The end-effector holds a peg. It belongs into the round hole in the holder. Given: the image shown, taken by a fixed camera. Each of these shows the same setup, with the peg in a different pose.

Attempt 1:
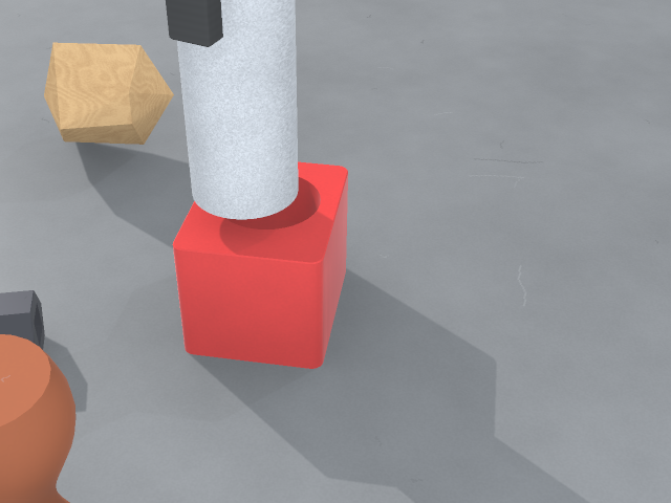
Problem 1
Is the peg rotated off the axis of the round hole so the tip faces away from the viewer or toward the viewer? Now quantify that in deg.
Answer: 0°
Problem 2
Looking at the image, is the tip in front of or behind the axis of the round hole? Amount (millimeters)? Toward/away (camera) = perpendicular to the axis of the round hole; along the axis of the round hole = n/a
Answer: 6 mm in front
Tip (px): [245, 189]
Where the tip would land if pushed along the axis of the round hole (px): [246, 211]

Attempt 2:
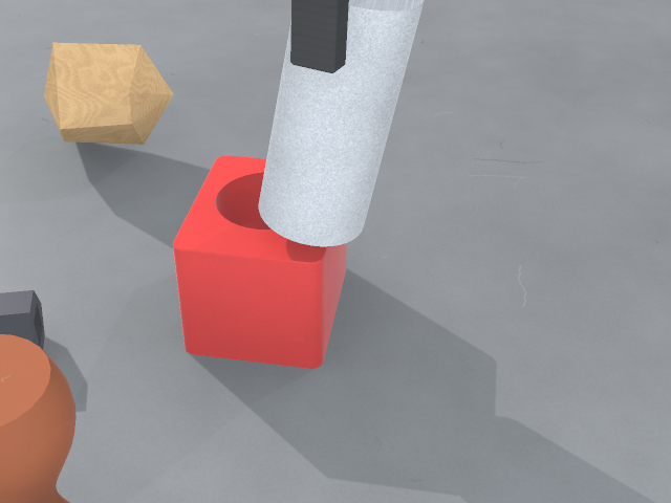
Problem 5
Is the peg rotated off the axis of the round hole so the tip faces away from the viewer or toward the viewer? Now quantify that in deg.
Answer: 2° away
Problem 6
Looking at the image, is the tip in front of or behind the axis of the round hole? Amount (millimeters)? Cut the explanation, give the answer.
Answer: 15 mm in front
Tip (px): [311, 213]
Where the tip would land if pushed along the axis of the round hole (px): [311, 226]

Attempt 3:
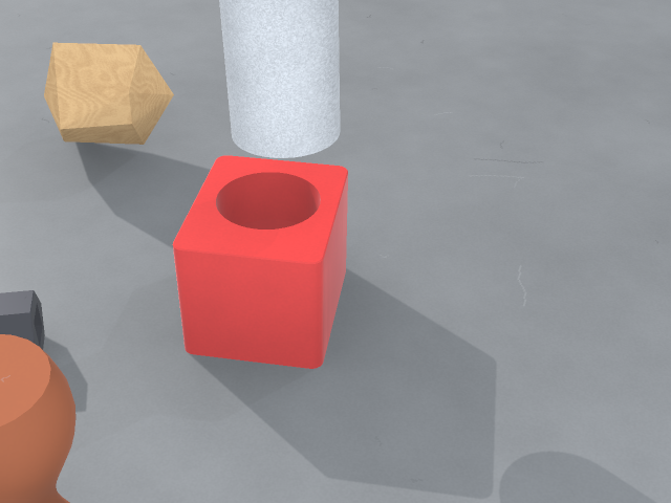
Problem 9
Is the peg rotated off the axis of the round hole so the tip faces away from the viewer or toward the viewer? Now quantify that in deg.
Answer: 2° toward
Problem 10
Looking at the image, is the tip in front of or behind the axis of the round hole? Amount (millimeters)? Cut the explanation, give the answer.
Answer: 3 mm in front
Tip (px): [285, 131]
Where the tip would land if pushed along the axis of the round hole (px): [287, 204]

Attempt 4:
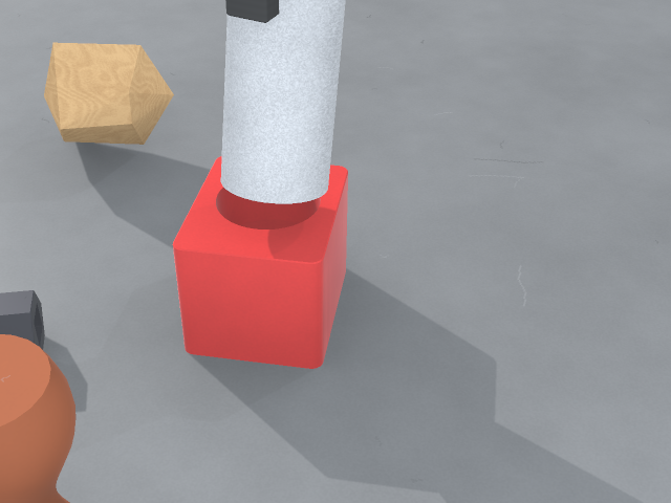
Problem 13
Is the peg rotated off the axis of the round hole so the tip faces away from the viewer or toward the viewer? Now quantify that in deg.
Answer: 11° toward
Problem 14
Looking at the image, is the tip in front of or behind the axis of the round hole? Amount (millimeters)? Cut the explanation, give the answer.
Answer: 9 mm in front
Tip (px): [274, 182]
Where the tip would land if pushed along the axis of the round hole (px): [275, 215]
